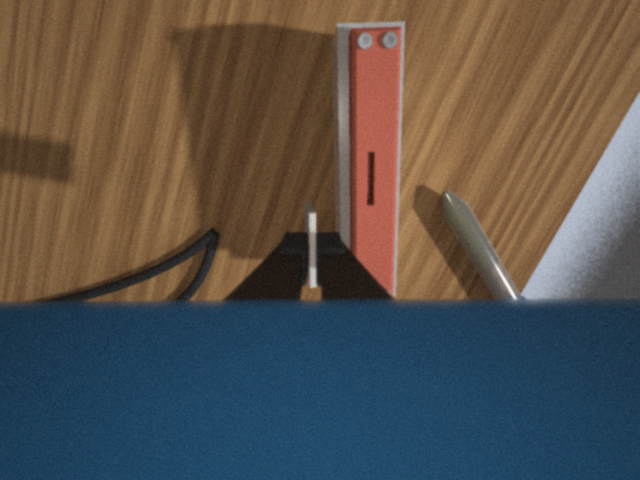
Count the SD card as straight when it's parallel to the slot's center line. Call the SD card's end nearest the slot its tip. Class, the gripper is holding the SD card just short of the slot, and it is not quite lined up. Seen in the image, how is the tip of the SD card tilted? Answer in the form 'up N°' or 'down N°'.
down 6°
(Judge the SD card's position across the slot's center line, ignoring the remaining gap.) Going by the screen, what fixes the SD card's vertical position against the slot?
Bring it higher
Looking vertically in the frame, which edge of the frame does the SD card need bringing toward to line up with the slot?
The top edge
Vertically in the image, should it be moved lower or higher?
Higher
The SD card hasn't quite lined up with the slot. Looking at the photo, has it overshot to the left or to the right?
It has overshot to the left.
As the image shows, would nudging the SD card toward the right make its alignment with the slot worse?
No
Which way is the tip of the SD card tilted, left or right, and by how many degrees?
Left, 4 degrees
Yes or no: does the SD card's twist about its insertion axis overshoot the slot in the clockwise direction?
Yes
